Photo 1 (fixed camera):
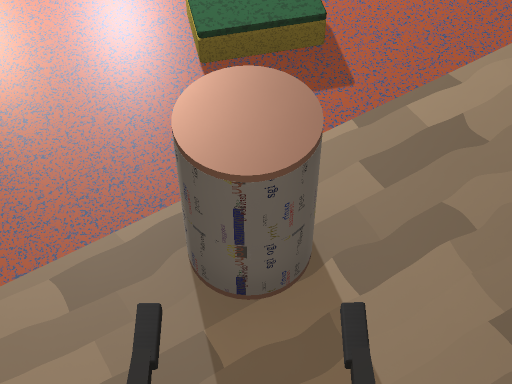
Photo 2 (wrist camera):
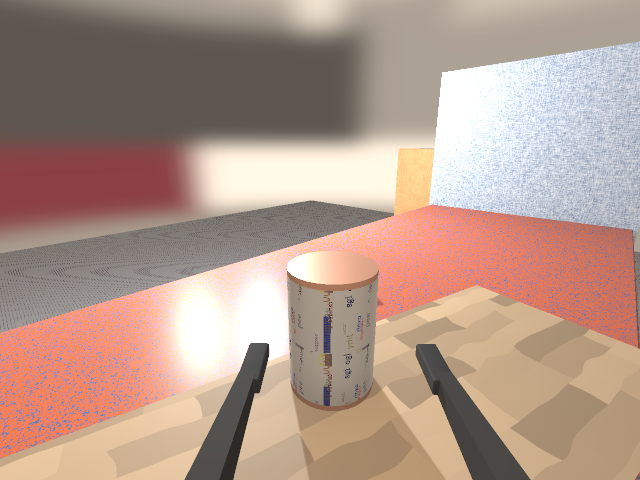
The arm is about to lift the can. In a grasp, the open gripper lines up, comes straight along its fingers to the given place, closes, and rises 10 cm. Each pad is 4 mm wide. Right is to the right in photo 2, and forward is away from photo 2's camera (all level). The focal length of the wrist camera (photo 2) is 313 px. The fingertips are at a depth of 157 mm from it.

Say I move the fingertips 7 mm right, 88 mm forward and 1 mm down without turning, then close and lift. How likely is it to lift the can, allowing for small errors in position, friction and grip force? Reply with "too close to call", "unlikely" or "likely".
unlikely

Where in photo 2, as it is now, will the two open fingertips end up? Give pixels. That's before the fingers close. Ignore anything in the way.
(296, 279) and (391, 279)

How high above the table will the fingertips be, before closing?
104 mm

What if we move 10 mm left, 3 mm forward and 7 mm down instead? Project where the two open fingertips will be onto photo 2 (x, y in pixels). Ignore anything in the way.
(251, 355) and (392, 356)

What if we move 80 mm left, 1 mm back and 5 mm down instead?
(110, 359) and (255, 360)

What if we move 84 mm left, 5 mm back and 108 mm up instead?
(36, 118) and (224, 118)

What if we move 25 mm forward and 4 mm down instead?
(276, 328) and (402, 329)

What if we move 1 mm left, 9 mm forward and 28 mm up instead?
(267, 290) and (412, 291)

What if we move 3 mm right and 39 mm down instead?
(279, 411) and (415, 412)

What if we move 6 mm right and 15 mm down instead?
(281, 373) and (424, 374)

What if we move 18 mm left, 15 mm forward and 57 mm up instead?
(231, 231) and (379, 231)
